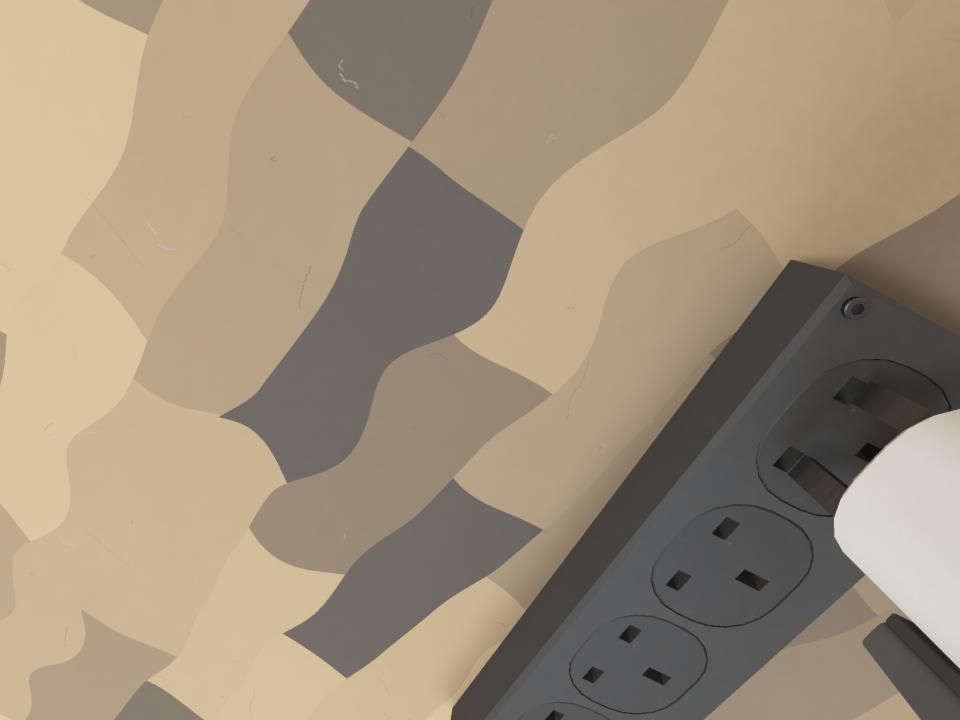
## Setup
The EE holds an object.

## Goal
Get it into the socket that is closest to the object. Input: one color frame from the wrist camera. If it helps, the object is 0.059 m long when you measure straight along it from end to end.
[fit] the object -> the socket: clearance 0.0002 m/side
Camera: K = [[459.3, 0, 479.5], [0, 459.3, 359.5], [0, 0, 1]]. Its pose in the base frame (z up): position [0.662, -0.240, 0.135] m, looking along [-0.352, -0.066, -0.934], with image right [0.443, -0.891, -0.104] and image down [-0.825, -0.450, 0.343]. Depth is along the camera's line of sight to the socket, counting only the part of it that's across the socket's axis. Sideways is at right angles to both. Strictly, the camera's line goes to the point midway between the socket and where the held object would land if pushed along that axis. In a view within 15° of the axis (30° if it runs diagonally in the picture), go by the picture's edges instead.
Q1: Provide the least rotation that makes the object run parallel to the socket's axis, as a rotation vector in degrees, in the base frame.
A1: [-6, -2, 0]
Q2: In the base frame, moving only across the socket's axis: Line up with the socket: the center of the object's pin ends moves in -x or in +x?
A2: -x
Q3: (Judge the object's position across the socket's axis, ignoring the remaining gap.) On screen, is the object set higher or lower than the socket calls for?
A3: higher
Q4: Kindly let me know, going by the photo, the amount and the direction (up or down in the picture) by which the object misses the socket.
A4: Up, 1.0 mm
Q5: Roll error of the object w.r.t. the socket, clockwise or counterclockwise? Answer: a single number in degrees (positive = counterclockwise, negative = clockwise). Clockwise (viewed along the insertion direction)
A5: -1
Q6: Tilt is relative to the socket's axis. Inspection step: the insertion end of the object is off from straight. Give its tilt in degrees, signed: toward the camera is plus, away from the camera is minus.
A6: 6°
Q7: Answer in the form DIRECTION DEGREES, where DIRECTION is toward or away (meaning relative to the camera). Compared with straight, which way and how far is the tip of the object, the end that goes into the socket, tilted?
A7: toward 6
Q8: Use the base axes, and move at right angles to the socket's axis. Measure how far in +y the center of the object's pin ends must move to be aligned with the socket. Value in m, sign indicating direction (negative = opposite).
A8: -0.0005
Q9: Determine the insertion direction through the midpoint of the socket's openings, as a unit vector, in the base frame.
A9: [0.00, 0.00, -1.00]
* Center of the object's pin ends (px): (861, 447)
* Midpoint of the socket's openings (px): (850, 443)
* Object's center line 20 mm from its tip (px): (939, 500)
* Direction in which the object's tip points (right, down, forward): [-0.01, -0.36, 0.93]
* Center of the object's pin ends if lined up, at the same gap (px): (860, 451)
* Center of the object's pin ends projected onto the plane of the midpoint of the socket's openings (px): (851, 439)
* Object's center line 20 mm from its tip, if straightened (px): (928, 498)
